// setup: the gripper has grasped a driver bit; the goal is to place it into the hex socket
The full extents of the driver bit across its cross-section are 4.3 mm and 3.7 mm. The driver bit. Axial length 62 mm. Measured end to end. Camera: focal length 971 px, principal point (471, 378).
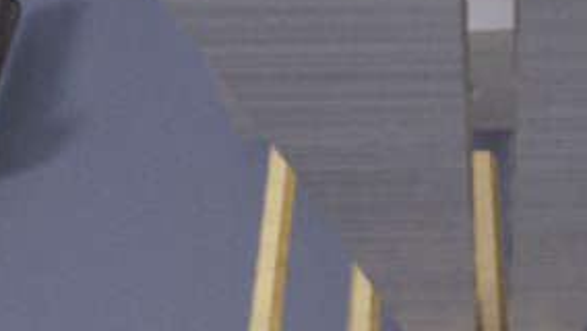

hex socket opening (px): (466, 91)
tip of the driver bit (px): (481, 158)
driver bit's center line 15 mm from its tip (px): (486, 242)
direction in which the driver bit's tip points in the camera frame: [-0.04, -0.89, 0.45]
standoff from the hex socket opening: 12.9 mm
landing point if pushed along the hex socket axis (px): (481, 91)

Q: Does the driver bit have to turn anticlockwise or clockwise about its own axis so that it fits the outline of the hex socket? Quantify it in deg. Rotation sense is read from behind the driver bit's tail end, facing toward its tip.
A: 3° anticlockwise

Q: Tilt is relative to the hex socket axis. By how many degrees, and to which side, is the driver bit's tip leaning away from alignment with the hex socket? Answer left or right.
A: 2 degrees, left

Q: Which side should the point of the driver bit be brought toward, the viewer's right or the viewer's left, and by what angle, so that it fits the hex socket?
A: The viewer's right, 2°

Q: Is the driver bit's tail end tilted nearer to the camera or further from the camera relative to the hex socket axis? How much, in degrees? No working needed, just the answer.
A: 0°
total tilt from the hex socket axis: 2°
